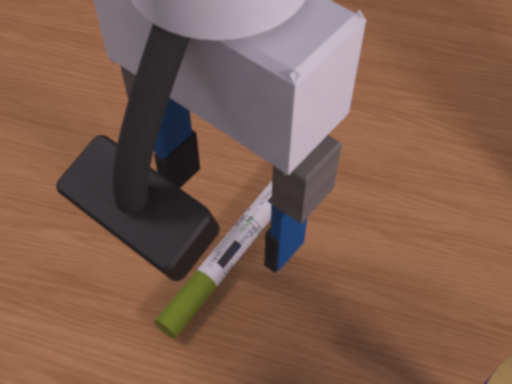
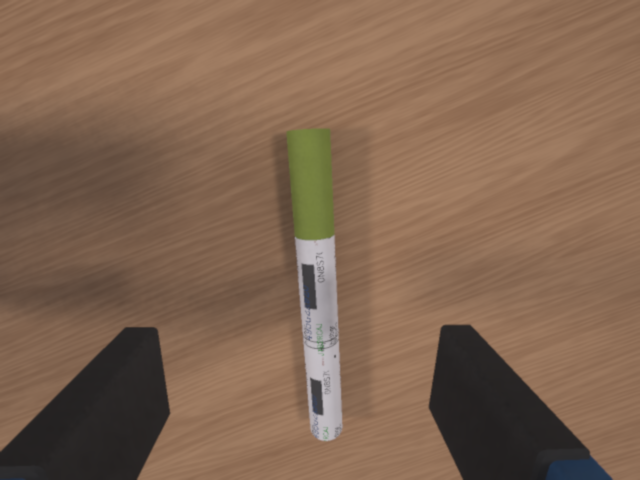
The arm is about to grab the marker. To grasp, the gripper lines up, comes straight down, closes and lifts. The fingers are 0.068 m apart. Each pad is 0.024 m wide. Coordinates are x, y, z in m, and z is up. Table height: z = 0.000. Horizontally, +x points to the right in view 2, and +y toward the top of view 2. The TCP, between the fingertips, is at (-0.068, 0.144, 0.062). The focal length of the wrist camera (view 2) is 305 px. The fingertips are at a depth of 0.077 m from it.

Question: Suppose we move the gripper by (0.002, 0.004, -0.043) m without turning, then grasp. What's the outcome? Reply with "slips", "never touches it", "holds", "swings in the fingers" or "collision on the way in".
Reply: never touches it

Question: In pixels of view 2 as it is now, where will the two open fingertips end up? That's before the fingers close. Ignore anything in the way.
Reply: (218, 282) and (394, 282)

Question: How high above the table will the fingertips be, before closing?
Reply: 0.019 m

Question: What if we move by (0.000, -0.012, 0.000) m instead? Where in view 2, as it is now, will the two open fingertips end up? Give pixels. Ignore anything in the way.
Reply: (172, 412) and (428, 406)

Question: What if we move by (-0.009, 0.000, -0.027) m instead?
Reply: (173, 315) and (375, 314)

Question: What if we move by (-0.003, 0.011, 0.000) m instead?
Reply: (144, 335) and (425, 332)

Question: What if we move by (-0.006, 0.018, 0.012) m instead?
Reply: (88, 339) and (436, 336)
